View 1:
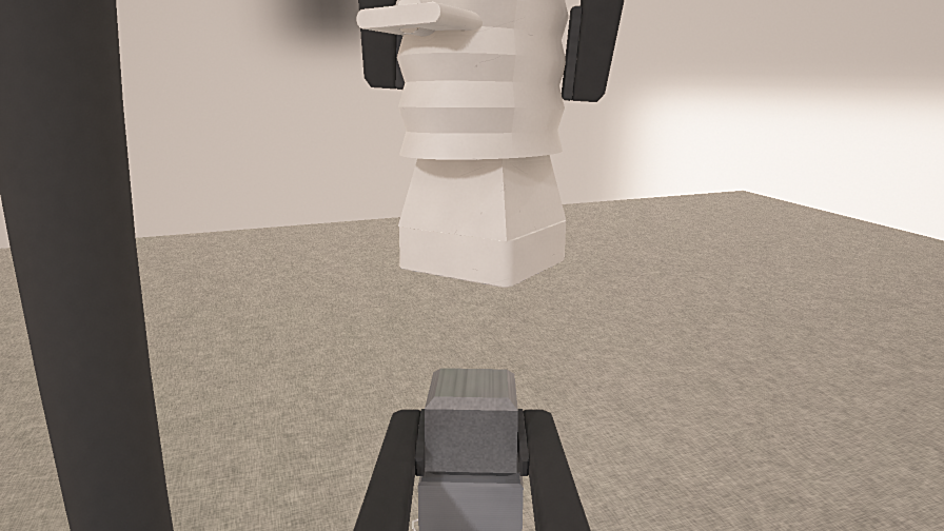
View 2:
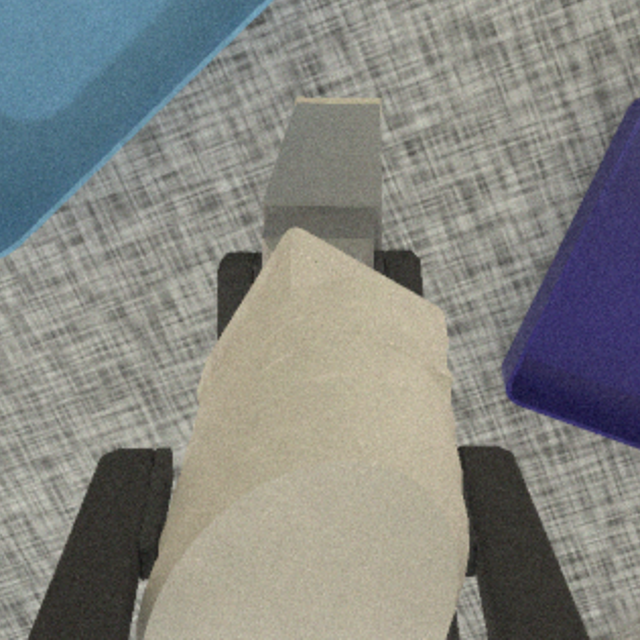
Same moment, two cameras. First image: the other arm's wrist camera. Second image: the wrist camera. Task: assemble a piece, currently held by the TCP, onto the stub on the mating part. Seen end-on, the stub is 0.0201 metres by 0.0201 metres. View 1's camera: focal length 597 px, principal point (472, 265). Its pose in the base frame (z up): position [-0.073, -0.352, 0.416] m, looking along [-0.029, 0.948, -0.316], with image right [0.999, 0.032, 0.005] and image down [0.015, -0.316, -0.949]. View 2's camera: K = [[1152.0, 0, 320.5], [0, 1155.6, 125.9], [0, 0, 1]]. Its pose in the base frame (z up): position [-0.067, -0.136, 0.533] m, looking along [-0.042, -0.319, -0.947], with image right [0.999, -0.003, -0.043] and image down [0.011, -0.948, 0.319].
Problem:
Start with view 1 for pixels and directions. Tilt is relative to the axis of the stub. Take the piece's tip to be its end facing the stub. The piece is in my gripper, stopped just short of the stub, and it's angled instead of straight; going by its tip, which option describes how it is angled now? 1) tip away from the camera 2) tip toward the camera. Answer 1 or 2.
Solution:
1
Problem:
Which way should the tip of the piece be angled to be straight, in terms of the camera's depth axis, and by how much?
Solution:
Toward the camera, 2°
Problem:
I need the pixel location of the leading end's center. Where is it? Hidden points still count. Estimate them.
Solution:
(484, 263)
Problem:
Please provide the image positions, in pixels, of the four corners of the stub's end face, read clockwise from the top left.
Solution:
(440, 368), (506, 369), (508, 397), (434, 396)
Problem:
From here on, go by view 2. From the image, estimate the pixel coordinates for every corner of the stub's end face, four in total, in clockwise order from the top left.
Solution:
(271, 251), (362, 253), (362, 338), (272, 337)
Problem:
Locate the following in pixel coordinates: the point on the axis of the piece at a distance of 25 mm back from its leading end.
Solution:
(316, 421)
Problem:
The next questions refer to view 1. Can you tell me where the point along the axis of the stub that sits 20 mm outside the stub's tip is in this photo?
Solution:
(473, 298)
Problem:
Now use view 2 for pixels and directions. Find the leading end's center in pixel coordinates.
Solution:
(324, 340)
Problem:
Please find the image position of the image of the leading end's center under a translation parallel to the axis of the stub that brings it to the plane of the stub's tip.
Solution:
(330, 278)
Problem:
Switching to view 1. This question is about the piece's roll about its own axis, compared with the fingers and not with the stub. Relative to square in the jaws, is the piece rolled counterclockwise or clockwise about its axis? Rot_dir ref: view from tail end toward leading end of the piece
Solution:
Clockwise
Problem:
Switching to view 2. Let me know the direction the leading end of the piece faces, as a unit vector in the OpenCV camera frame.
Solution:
[0.05, -0.26, 0.97]
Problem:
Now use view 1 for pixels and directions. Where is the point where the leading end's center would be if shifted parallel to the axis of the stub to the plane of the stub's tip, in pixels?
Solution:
(483, 376)
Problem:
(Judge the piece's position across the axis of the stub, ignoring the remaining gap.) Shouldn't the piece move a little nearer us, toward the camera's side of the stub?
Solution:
Yes
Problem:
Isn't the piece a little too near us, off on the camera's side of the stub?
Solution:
No
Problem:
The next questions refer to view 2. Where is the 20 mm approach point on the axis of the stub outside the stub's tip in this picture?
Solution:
(311, 340)
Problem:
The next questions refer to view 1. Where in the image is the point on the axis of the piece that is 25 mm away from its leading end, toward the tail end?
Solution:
(485, 151)
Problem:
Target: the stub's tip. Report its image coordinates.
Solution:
(472, 382)
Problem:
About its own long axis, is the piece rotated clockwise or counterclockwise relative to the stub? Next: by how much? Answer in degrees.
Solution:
31 degrees clockwise
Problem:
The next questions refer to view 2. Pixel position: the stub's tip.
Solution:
(317, 295)
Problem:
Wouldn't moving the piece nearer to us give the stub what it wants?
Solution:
No
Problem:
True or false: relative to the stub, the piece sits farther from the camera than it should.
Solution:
False
